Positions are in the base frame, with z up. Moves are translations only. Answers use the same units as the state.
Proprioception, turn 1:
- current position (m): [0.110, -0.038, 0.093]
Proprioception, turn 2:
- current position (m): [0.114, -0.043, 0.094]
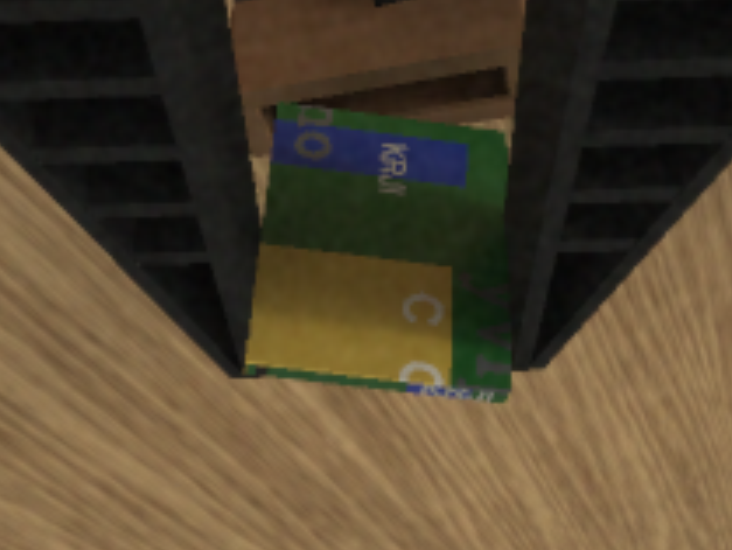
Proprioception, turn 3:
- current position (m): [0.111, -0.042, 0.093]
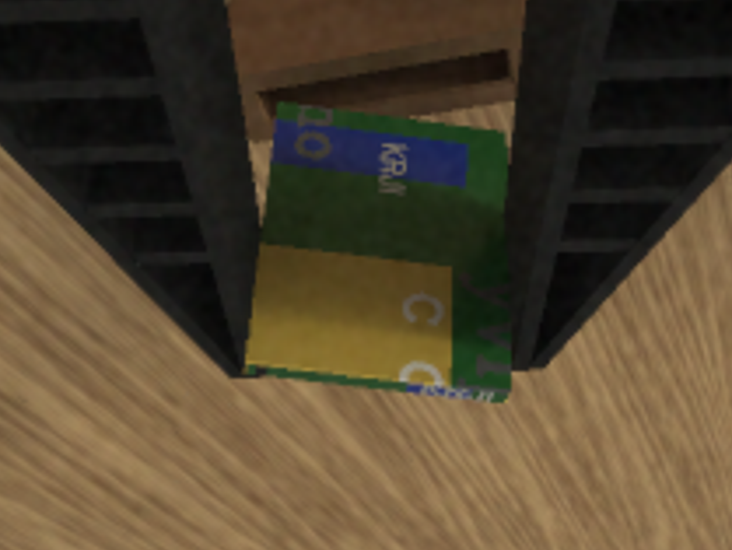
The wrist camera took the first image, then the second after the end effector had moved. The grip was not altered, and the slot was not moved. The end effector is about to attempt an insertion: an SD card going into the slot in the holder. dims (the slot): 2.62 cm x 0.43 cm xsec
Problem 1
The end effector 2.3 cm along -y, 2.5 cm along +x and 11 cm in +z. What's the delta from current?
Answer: [0.025, -0.023, 0.110]
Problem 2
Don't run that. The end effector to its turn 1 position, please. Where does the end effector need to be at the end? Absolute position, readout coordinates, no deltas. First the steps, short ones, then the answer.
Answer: Now at [0.111, -0.042, 0.093]
Move by [-0.001, 0.004, 0.000]
x: 0.111 - 0.001 = 0.110
y: -0.042 + 0.004 = -0.038
z: 0.093 + 0.000 = 0.093
So: [0.110, -0.038, 0.093]
